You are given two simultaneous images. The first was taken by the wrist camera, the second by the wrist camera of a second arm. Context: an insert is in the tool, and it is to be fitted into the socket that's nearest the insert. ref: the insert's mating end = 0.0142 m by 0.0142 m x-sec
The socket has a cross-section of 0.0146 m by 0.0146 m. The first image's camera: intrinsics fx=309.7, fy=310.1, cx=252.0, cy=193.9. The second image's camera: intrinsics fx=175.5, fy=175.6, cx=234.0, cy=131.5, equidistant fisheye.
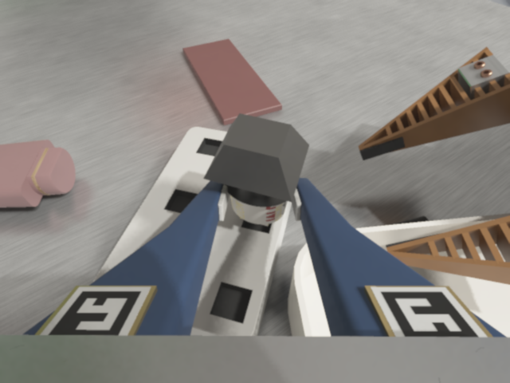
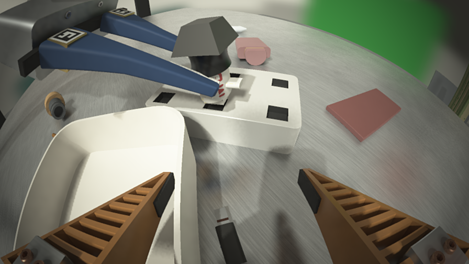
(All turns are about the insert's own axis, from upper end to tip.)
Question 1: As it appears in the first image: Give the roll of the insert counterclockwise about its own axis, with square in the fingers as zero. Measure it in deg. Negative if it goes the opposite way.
-18
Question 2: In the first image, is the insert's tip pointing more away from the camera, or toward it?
Away
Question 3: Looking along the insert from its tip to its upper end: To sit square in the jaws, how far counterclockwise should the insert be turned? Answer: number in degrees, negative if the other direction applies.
-18
